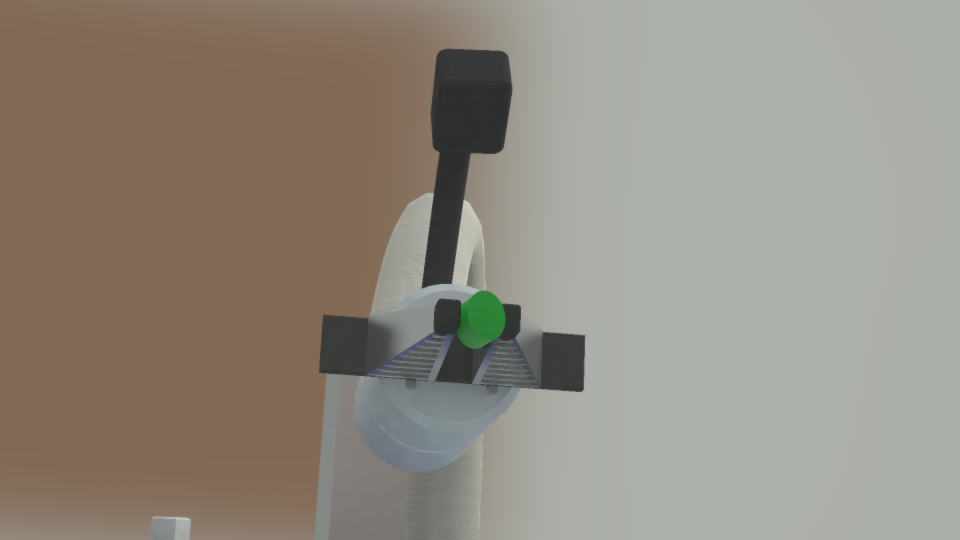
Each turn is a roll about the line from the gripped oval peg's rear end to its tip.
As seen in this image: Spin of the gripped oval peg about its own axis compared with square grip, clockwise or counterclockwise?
Counterclockwise
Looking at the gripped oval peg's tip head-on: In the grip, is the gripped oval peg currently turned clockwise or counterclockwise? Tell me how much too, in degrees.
17° counterclockwise
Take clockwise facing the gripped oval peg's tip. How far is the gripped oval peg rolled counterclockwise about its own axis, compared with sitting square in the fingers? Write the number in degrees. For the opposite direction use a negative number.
17
